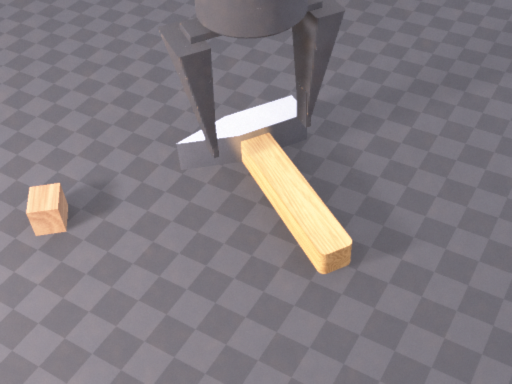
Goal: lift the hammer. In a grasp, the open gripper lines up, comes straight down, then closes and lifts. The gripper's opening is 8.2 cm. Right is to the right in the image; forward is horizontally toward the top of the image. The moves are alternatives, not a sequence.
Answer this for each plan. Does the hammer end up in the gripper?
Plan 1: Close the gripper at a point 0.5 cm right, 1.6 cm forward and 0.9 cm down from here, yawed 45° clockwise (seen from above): No
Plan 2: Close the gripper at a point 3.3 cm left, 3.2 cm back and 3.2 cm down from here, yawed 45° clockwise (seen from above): No
